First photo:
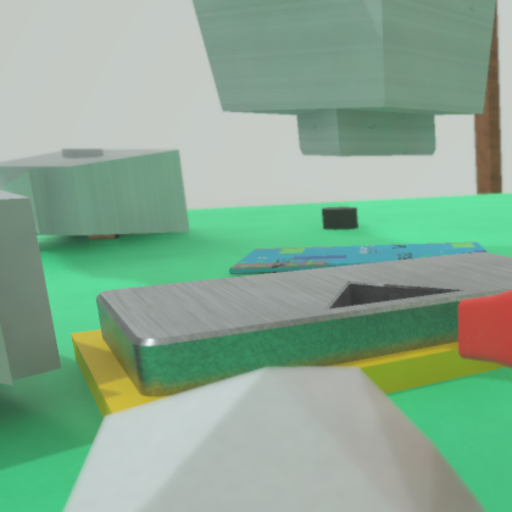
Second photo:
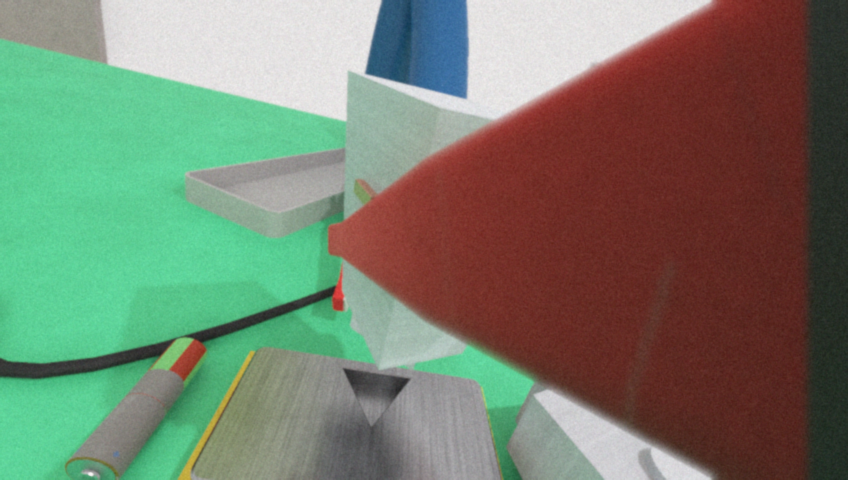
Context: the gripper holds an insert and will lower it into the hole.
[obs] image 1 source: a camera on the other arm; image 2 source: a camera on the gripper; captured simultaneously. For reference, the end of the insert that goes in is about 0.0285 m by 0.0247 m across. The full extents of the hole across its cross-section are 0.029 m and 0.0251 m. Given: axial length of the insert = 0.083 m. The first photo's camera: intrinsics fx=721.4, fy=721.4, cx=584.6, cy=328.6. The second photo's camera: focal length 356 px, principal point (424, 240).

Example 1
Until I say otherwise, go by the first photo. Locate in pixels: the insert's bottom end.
(360, 155)

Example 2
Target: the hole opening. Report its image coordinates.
(380, 292)

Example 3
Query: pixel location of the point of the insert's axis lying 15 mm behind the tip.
(354, 77)

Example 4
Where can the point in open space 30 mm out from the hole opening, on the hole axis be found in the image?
(370, 146)

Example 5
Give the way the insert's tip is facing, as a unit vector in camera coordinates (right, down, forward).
[0.00, 0.97, 0.24]

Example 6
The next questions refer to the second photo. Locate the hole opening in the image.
(375, 388)

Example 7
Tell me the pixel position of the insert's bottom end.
(393, 338)

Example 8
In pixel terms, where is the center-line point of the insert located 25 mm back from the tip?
(408, 281)

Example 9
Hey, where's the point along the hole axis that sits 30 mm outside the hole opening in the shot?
(390, 330)

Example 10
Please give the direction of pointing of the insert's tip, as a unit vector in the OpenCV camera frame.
[-0.24, 0.88, 0.41]

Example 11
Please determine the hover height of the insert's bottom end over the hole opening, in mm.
28

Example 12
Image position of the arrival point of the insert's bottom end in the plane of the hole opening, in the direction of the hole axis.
(379, 392)

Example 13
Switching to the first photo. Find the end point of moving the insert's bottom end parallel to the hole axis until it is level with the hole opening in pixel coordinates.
(370, 292)

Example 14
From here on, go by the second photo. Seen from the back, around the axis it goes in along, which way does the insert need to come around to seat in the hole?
Clockwise

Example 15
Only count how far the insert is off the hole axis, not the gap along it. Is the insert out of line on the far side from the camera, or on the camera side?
On the camera side, 1 mm.
